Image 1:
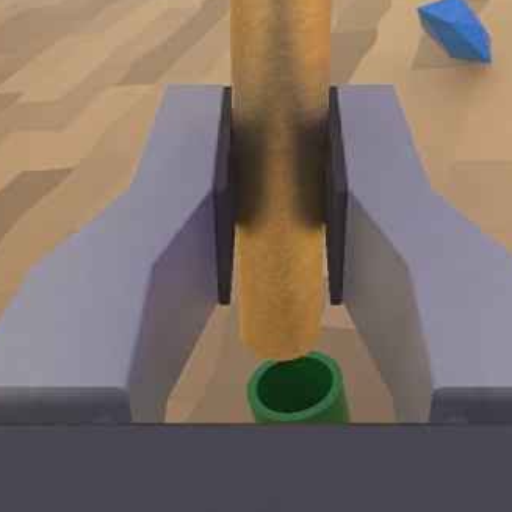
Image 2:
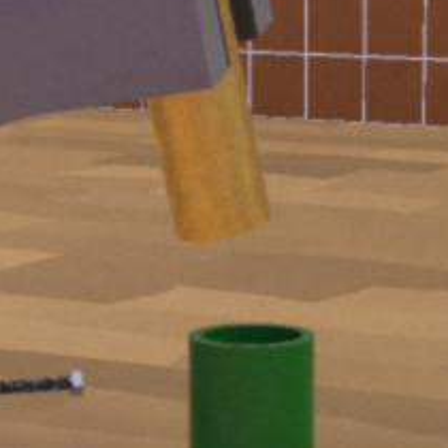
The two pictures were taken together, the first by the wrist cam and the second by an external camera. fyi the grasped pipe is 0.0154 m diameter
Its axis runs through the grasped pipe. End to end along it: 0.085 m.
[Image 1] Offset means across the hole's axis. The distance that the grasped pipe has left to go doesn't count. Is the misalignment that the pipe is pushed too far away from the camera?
No
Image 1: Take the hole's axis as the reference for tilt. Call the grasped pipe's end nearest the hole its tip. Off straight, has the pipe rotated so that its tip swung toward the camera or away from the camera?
Away from the camera
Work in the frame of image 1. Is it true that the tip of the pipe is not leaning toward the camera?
Yes
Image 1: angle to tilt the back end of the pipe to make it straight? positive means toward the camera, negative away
-10°
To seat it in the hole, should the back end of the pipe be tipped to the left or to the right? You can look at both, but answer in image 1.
left
